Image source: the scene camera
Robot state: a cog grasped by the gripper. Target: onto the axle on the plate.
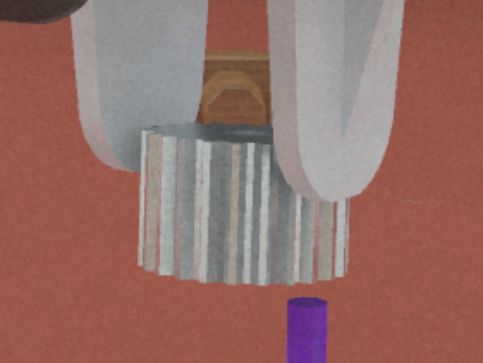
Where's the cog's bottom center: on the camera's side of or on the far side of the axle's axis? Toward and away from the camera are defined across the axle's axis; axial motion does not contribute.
Far side

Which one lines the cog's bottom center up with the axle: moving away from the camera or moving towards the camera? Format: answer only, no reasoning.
Towards

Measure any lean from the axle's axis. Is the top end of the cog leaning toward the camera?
No

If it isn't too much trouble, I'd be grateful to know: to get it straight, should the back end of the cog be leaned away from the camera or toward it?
Toward

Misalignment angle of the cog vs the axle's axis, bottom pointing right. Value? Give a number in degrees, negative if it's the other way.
-1
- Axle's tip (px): x=307, y=302
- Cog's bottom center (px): x=242, y=267
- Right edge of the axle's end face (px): x=327, y=302
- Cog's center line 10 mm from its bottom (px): x=244, y=191
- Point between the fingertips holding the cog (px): x=234, y=181
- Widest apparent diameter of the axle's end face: 40 px
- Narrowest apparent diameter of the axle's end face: 11 px
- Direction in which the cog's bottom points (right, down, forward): [-0.03, 1.00, 0.07]
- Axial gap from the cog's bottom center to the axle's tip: 4 mm
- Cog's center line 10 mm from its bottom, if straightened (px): x=243, y=192
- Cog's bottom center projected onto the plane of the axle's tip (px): x=241, y=294
